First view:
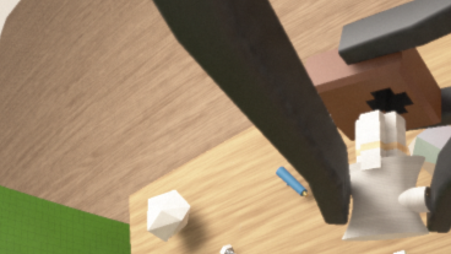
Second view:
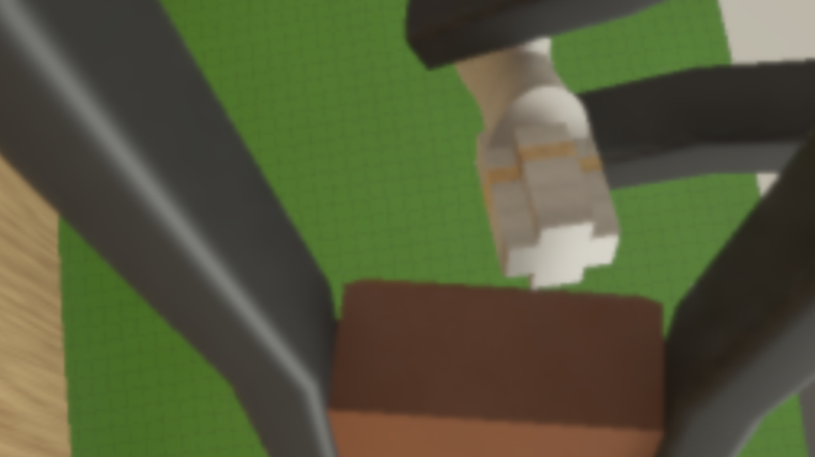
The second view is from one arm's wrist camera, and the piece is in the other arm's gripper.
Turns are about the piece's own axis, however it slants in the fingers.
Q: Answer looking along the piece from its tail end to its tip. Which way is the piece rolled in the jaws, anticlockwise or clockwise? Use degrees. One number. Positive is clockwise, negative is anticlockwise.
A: -28
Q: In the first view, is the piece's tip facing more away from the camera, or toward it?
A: away
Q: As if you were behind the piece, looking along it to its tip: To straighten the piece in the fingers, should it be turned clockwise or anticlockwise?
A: clockwise
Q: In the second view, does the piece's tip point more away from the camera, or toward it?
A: toward
